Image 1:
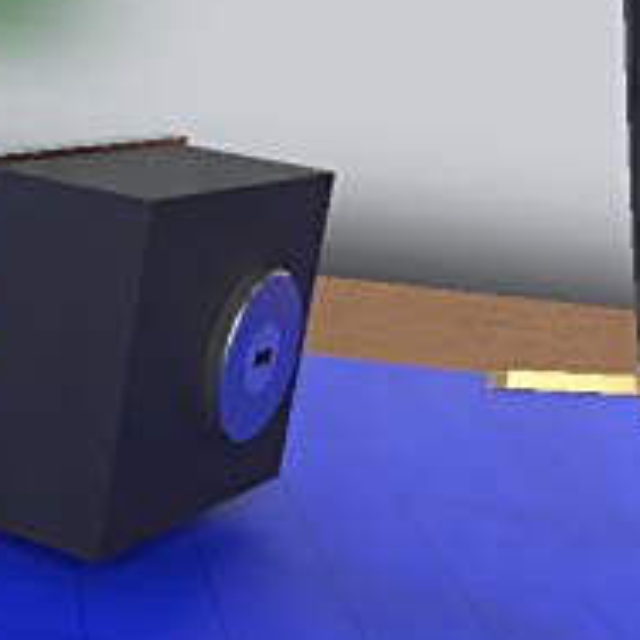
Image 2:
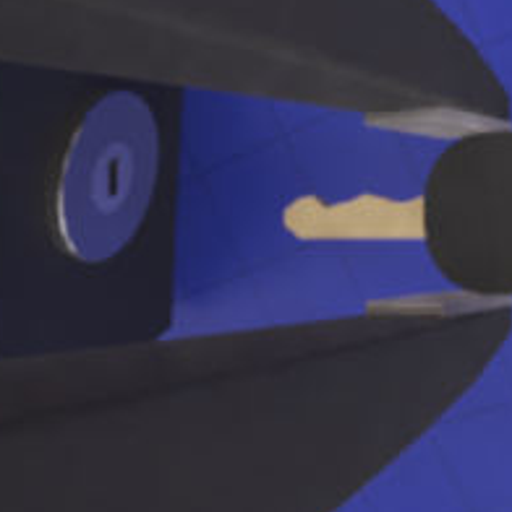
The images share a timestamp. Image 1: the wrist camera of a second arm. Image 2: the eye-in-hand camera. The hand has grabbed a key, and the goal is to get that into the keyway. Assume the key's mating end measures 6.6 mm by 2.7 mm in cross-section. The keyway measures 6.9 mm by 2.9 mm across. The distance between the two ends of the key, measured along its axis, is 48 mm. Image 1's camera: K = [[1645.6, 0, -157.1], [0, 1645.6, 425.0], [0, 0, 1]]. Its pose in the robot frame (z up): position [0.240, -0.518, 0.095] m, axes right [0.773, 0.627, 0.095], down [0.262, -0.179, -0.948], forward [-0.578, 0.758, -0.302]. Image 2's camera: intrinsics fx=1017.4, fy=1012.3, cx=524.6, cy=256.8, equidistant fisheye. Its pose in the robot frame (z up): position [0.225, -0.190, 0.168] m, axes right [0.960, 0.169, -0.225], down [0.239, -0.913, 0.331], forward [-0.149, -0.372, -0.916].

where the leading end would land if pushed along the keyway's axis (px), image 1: (275, 327)
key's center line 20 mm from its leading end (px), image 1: (624, 386)

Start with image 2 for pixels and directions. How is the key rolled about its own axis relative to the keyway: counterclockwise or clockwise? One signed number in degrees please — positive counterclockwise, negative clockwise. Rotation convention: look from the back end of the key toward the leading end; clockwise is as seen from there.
-17
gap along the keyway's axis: 3.72 cm
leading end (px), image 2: (289, 217)
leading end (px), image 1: (488, 379)
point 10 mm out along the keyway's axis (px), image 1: (316, 372)
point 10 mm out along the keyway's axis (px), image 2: (159, 189)
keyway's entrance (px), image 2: (113, 177)
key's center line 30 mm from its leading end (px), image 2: (461, 213)
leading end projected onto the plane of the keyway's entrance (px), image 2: (96, 168)

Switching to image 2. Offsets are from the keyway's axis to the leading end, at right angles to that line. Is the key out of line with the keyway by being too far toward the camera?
Yes

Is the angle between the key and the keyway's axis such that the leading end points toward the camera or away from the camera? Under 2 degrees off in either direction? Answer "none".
away

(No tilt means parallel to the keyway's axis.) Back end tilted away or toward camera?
toward
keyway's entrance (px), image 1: (262, 358)

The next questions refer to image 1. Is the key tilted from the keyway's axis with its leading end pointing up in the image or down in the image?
down

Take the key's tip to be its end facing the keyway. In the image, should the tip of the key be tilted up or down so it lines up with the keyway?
up
